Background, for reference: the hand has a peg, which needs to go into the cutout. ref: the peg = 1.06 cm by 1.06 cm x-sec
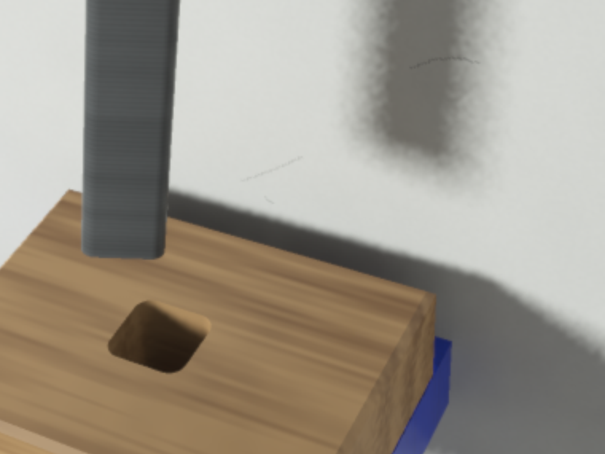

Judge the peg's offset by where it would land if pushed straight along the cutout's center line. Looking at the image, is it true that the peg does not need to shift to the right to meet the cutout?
No
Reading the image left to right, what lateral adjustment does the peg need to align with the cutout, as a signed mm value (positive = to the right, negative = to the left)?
+3.1 mm
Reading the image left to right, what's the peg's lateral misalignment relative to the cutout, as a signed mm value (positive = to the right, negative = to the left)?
-3.1 mm
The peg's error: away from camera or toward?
Toward the camera.
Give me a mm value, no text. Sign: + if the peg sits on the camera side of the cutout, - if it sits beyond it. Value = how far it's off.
4.3
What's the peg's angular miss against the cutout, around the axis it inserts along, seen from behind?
28 degrees counterclockwise
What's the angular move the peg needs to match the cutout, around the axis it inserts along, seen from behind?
28 degrees clockwise
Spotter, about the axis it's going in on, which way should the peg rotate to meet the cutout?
Clockwise
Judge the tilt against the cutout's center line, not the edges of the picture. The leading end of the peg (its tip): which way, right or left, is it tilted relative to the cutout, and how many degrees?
Left, 7°
